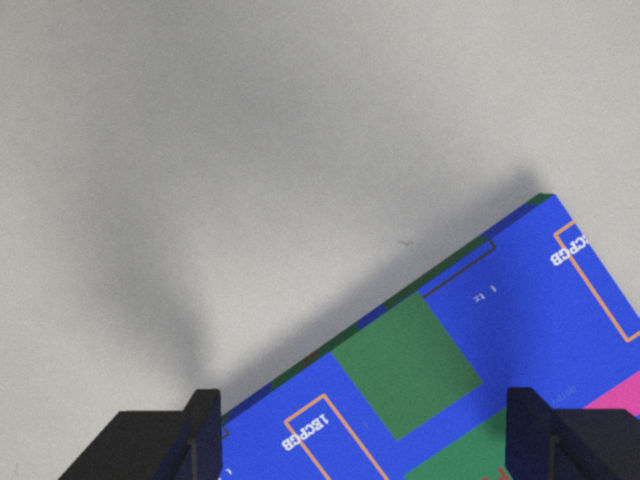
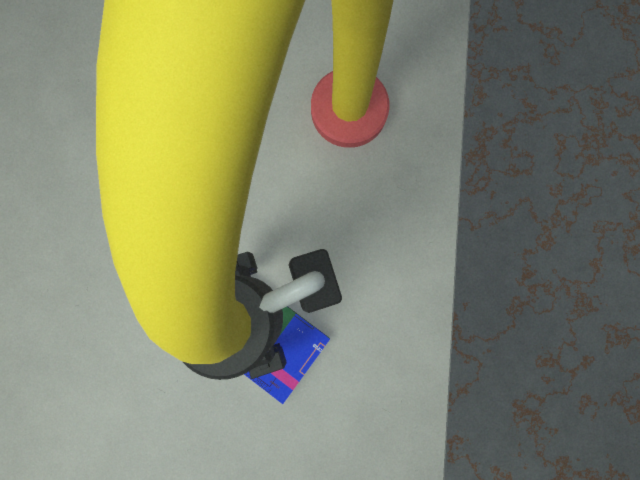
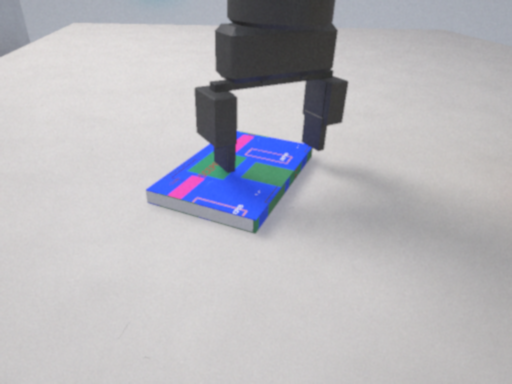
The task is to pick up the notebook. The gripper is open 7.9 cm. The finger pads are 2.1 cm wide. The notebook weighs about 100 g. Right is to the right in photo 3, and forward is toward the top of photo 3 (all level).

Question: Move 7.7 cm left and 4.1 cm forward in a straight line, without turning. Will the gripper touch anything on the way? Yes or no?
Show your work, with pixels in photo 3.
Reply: Path of the gripper's tip: (271, 155) to (185, 133)
Height above the table: 1.8 cm to 1.8 cm
Nothing is in the way.
Answer: No
